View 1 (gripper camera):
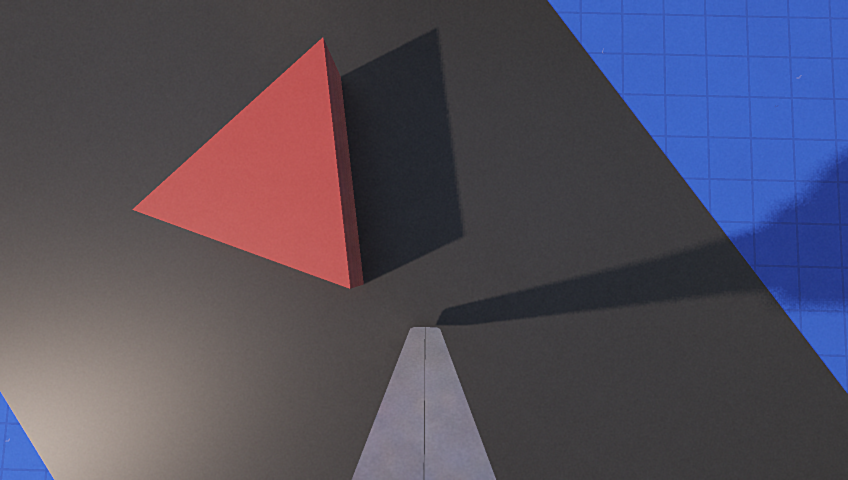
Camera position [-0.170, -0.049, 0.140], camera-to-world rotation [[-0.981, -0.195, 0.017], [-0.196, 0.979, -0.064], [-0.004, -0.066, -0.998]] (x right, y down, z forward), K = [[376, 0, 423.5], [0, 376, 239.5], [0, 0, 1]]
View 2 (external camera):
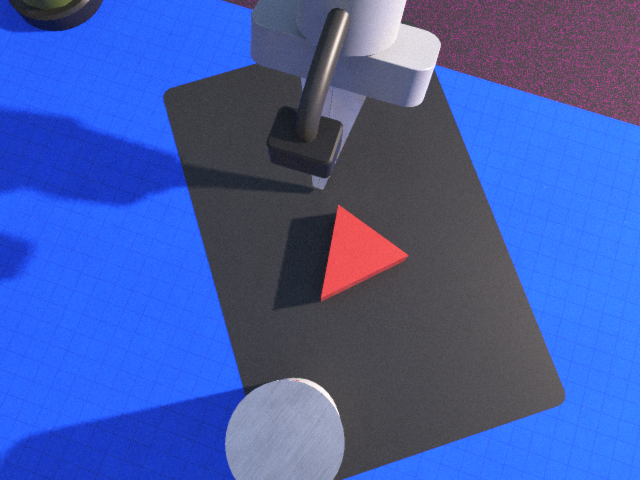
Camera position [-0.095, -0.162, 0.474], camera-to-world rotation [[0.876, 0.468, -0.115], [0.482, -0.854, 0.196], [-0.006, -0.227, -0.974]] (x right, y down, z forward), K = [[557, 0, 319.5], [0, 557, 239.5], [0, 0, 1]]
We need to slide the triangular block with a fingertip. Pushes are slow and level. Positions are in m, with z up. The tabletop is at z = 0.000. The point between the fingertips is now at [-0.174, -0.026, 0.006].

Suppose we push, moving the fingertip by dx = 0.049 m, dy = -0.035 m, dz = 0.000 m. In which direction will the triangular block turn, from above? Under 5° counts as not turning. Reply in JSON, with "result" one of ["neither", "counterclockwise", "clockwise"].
{"result": "clockwise"}

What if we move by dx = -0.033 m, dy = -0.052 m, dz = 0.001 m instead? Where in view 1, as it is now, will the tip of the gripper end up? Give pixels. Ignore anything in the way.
[544, 204]

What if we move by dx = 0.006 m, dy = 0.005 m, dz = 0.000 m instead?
[404, 342]

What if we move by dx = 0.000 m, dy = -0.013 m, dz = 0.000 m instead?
[432, 295]
